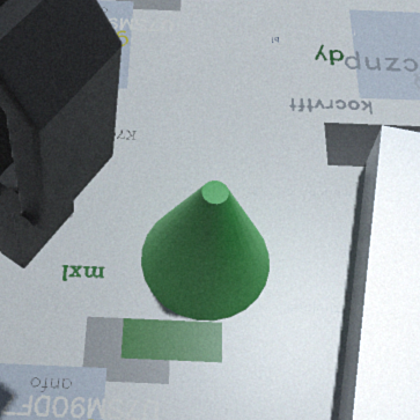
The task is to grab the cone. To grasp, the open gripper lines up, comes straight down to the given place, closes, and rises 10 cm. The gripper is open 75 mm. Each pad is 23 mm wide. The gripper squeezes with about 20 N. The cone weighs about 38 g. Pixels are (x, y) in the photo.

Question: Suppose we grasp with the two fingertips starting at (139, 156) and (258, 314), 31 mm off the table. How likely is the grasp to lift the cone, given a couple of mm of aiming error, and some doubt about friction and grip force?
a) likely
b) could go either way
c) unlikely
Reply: a
